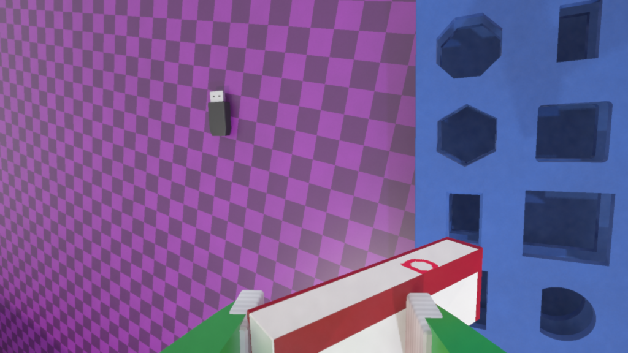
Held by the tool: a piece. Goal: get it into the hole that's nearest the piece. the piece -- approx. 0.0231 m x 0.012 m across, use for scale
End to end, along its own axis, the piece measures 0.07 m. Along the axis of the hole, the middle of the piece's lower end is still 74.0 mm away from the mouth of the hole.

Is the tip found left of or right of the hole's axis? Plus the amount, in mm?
right, 3.6 mm
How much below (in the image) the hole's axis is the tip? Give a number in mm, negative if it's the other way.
-0.6
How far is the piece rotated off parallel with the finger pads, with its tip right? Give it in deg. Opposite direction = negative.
52
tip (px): [463, 276]
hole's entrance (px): [463, 218]
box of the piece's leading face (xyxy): [445, 236, 483, 318]
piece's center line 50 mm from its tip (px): [340, 337]
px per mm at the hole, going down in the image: 1.9
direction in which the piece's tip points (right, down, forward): [0.83, -0.12, 0.55]
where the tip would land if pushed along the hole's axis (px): [471, 218]
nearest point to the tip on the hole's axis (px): [450, 275]
